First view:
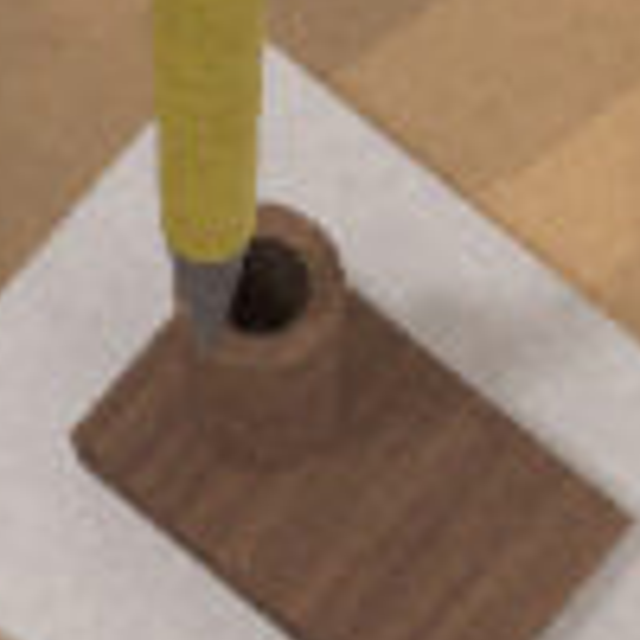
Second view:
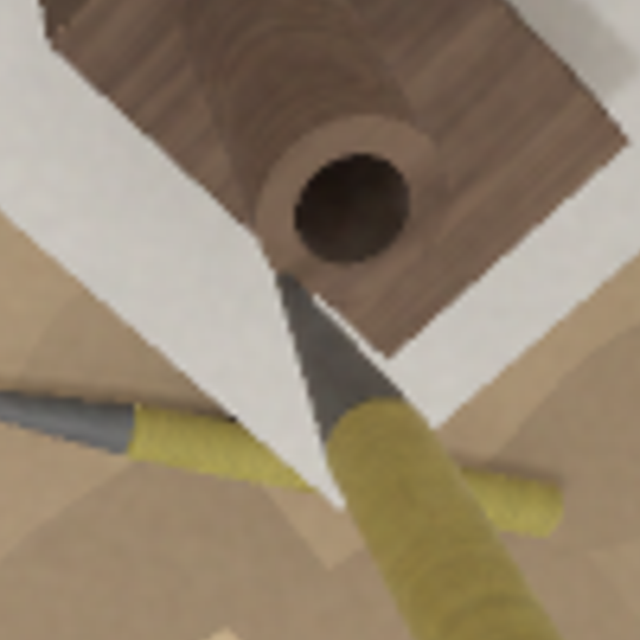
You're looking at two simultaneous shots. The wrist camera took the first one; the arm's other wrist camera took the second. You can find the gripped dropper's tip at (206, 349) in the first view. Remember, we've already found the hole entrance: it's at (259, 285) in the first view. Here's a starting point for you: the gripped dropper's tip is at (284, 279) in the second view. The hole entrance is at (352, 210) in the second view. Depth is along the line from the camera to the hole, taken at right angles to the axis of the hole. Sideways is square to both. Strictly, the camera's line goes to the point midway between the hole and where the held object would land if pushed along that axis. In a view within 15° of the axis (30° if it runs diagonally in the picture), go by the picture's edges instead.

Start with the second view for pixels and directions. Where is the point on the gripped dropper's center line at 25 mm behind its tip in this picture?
(344, 387)
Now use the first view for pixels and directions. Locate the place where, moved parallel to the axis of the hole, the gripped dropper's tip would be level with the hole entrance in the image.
(206, 350)
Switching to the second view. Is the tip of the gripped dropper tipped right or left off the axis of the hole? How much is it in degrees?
Left, 3°
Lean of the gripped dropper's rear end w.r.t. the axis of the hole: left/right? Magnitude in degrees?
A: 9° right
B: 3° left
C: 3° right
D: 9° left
C
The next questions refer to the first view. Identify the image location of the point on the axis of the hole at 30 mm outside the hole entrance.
(257, 196)
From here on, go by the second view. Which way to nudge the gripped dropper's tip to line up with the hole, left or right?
Right
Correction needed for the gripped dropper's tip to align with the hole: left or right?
Right
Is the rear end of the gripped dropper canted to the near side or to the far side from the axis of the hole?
Near side
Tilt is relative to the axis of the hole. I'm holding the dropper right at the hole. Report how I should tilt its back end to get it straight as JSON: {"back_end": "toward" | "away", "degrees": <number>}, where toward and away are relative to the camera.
{"back_end": "away", "degrees": 3}
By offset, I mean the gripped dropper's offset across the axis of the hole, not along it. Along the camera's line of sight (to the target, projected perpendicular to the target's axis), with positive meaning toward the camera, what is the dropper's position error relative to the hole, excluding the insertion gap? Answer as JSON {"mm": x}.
{"mm": -3}
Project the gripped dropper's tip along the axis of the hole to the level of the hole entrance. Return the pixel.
(283, 278)
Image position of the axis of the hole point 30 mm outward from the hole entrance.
(423, 360)
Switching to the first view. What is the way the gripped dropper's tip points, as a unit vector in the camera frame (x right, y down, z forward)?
[-0.02, 0.21, 0.98]
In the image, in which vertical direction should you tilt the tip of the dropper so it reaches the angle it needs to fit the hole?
Up
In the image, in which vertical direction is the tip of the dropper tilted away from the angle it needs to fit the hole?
Down
